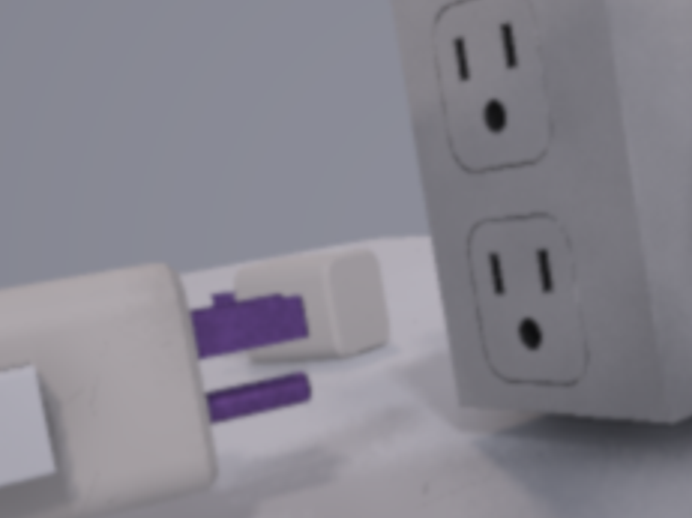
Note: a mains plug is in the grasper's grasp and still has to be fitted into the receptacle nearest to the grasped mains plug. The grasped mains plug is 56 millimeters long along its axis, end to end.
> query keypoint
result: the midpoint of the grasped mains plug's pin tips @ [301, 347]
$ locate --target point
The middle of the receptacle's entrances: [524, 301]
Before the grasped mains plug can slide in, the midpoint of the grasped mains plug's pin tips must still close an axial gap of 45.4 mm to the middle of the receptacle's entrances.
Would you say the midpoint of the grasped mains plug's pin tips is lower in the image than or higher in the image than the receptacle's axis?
Higher

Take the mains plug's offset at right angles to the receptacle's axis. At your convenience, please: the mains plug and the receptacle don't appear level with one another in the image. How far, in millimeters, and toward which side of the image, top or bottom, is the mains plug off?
Toward the top, 2 mm

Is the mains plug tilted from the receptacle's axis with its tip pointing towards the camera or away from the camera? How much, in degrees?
17 deg towards

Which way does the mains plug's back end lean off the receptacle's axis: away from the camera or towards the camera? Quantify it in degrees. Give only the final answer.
17 deg away

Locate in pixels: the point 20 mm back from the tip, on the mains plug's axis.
[164, 376]

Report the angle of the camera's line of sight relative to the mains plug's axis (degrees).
77

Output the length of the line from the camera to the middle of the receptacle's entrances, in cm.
20.4 cm

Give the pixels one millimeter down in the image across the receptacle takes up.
5.7

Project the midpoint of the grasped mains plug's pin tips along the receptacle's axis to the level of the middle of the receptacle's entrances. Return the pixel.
[523, 290]
